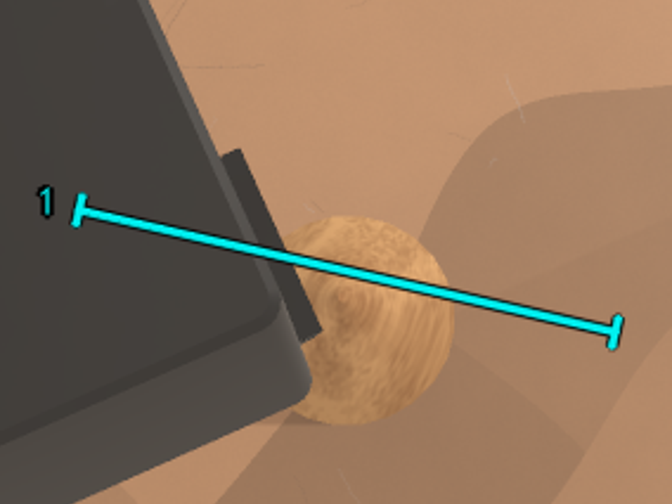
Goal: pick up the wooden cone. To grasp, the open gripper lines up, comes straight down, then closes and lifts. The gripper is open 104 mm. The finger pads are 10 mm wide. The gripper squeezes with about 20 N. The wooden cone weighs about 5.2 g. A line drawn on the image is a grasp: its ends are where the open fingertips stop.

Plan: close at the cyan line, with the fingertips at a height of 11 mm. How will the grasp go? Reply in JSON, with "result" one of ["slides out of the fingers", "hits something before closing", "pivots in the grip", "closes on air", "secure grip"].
{"result": "slides out of the fingers"}
